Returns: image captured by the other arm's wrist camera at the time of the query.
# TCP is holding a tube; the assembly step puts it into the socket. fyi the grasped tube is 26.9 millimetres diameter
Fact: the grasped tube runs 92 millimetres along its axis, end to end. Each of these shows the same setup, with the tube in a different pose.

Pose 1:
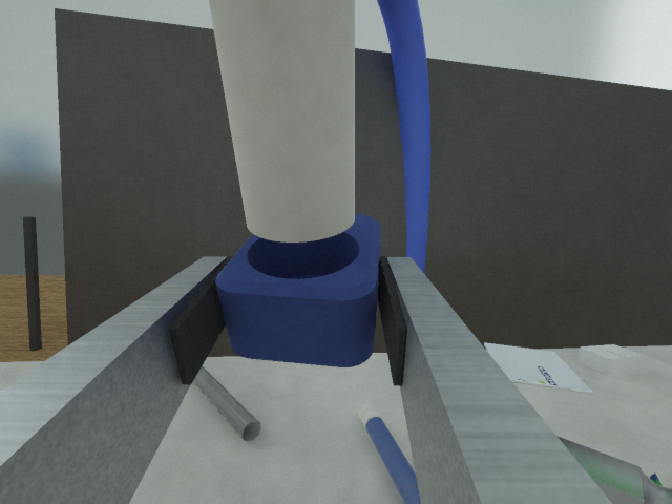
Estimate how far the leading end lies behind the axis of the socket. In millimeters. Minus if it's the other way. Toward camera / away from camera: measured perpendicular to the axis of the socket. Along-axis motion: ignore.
-2

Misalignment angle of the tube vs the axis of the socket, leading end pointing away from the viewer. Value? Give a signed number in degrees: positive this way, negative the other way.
0
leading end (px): (301, 218)

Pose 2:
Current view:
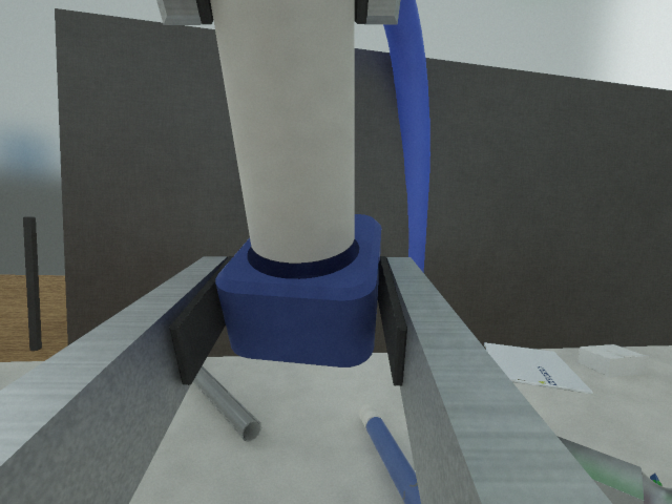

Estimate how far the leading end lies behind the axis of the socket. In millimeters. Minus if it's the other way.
-1

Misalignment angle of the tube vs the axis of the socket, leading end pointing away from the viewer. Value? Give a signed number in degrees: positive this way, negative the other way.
0
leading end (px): (303, 237)

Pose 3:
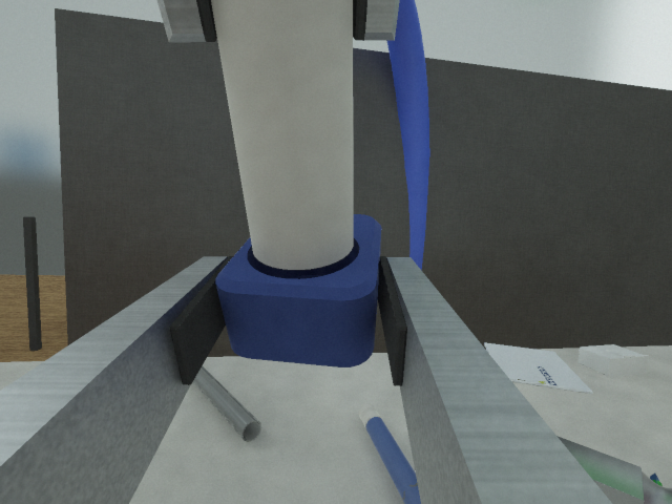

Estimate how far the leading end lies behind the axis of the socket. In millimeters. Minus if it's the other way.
0

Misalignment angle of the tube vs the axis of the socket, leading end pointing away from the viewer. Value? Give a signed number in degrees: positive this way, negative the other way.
0
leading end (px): (303, 243)

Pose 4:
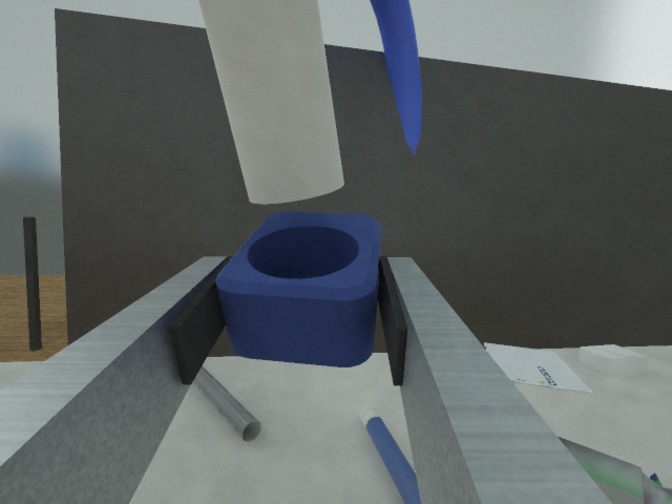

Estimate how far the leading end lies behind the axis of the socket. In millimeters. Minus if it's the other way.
11

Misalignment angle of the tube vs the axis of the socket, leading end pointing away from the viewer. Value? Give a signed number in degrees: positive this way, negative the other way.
-8
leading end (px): (297, 191)

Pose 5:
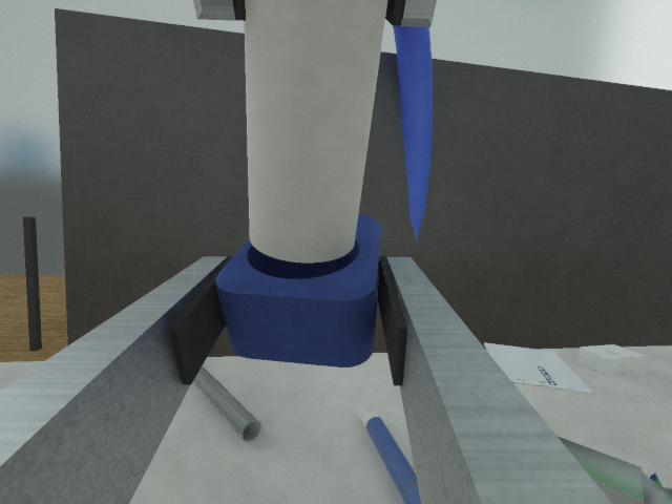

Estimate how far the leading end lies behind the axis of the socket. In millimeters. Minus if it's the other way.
-2

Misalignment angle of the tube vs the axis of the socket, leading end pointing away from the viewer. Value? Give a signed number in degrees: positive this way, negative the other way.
0
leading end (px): (303, 237)

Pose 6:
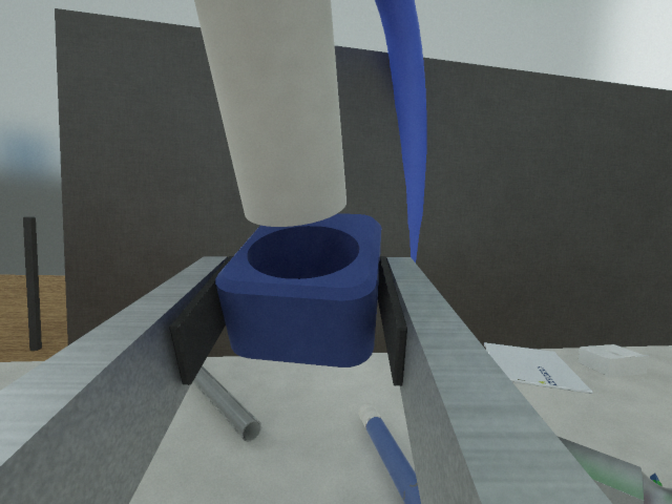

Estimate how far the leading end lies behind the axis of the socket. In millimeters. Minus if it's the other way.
4

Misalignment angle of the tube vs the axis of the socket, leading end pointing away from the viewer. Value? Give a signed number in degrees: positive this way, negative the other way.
-1
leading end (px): (296, 205)

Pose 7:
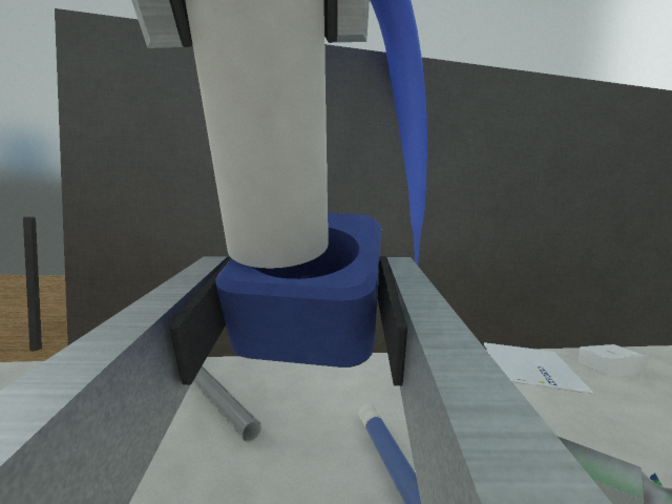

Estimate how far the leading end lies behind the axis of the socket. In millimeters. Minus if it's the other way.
2

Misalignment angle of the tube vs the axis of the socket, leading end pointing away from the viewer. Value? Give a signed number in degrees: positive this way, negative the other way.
-2
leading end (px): (279, 244)

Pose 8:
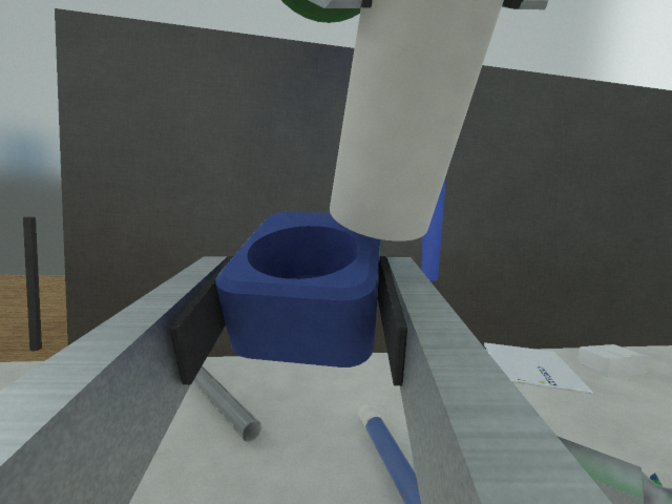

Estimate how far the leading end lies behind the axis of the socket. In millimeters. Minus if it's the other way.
4

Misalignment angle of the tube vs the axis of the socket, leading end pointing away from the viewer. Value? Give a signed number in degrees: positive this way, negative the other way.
2
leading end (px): (378, 216)
